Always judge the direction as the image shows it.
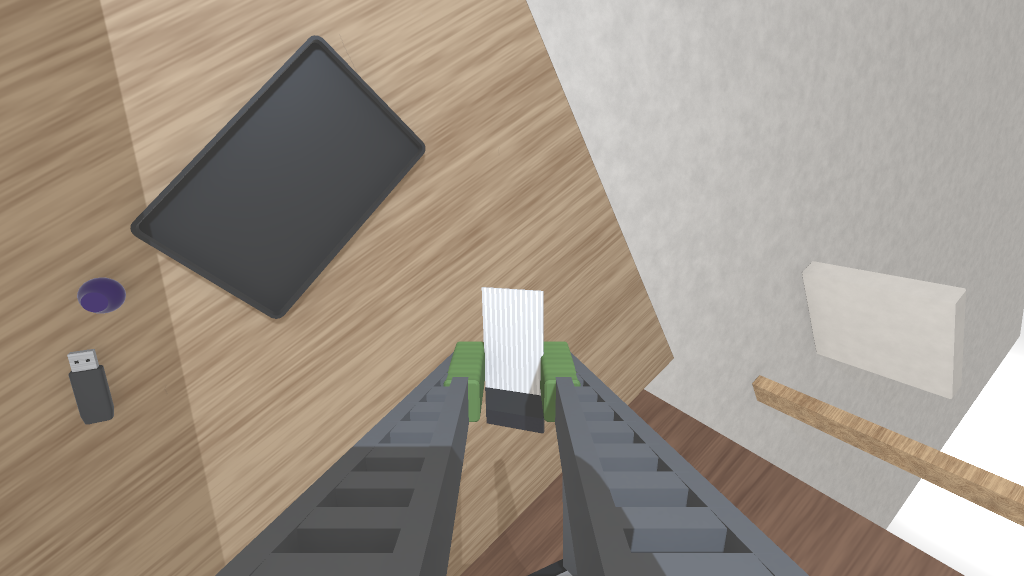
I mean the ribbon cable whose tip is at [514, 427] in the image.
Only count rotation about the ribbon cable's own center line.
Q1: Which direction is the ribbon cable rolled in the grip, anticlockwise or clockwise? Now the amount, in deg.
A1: clockwise, 21.0°
